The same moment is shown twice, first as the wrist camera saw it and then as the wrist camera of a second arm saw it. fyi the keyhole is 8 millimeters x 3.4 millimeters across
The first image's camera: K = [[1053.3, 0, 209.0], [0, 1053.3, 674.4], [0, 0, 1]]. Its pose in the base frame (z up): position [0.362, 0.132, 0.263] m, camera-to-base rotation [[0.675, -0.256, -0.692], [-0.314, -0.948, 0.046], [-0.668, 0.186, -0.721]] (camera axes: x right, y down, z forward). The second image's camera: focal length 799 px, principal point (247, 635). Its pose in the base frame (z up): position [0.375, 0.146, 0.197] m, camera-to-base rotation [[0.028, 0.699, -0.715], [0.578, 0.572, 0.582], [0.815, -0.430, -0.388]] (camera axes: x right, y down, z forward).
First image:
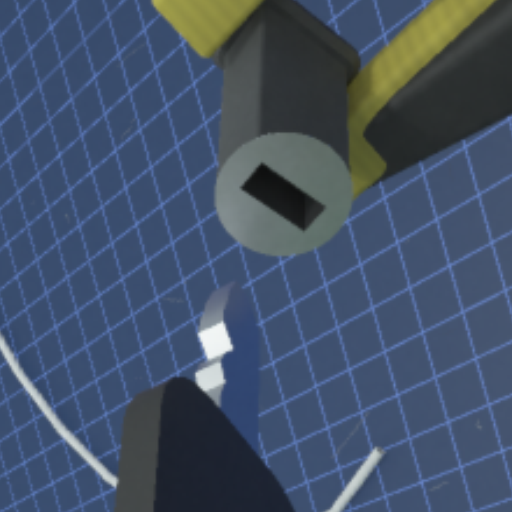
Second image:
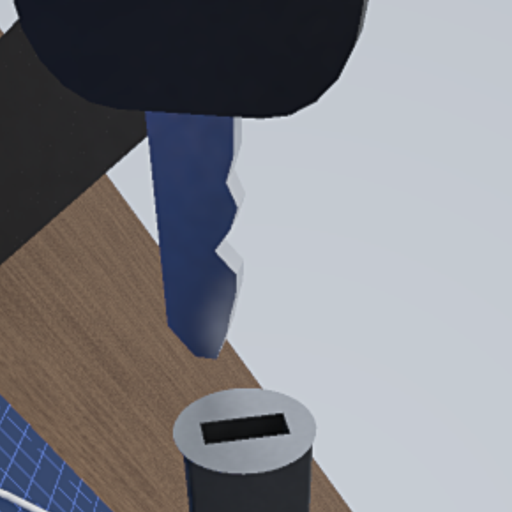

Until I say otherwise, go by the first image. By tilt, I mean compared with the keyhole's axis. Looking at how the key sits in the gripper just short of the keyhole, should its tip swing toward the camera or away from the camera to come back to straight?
Its tip should swing 2° toward the camera.
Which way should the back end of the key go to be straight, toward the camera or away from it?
Away from the camera, by 2°.
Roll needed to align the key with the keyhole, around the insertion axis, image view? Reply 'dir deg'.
ccw 23
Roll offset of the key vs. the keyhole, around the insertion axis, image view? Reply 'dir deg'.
cw 23
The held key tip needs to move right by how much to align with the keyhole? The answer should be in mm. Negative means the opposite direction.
5.0
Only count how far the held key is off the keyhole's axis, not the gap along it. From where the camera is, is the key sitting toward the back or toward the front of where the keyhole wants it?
back
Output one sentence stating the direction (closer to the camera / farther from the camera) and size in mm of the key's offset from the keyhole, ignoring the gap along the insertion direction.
The key is 9.8 mm farther from the camera.
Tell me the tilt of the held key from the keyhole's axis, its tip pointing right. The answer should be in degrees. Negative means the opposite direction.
-1
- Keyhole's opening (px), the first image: (283, 197)
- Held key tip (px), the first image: (230, 293)
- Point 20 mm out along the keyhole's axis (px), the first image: (280, 344)
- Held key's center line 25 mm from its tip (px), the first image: (225, 474)
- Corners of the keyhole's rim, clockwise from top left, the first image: (261, 161), (326, 206), (304, 231), (239, 188)
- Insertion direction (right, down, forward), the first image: [0.05, -0.87, 0.50]
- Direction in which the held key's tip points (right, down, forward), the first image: [0.03, -0.85, 0.53]
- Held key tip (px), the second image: (209, 350)
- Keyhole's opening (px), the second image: (244, 428)
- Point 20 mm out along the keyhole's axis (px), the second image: (236, 199)
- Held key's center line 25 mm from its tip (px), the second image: (191, 49)
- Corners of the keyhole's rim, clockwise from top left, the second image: (199, 423), (283, 413), (290, 434), (204, 445)
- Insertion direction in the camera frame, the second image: [0.03, 0.65, 0.76]
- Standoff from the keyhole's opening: 2.0 mm
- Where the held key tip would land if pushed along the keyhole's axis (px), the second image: (210, 368)
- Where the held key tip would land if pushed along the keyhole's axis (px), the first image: (230, 280)
